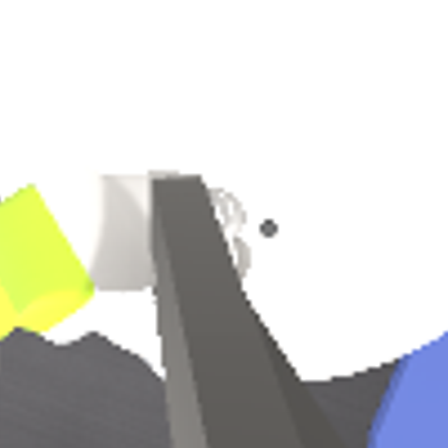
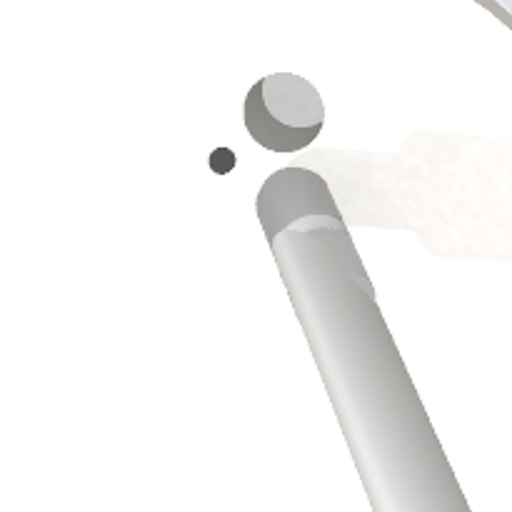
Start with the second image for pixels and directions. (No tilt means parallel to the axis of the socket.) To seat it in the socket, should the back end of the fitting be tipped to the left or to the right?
left
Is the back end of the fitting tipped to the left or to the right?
right
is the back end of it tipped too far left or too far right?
right
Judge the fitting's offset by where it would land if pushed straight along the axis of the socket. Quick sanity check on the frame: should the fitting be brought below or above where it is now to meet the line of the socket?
Above
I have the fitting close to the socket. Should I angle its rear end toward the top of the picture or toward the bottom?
Top
